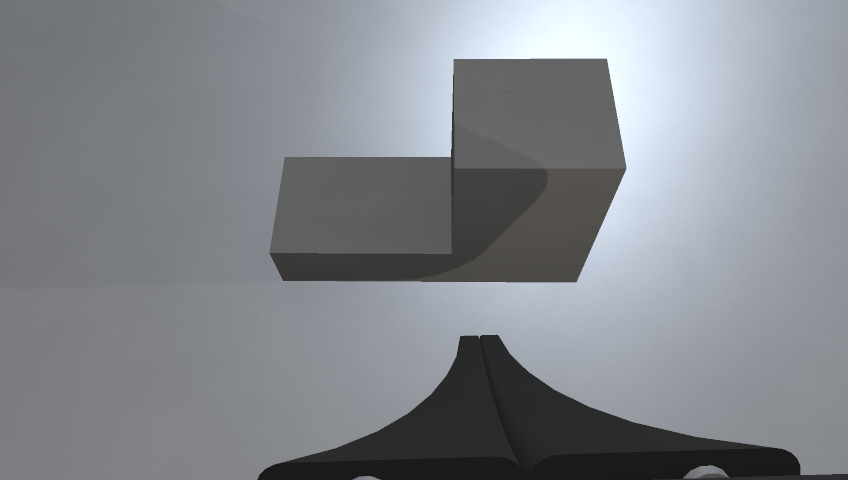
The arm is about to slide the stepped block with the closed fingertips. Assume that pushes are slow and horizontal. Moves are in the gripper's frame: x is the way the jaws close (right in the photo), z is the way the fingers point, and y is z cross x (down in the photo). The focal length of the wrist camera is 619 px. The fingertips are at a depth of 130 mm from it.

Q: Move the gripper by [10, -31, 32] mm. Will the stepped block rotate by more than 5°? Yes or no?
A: Yes

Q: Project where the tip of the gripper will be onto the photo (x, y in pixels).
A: [507, 178]

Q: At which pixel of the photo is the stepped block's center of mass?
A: [472, 193]

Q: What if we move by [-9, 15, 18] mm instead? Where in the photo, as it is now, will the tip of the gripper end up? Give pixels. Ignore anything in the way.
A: [437, 376]

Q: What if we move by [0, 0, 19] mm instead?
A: [472, 316]
